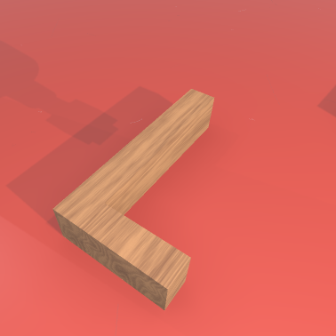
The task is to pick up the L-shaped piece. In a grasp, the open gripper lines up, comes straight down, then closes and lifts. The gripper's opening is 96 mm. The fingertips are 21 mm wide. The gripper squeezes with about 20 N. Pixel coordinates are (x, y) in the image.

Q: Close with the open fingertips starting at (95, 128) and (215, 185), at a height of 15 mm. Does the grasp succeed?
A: Yes.
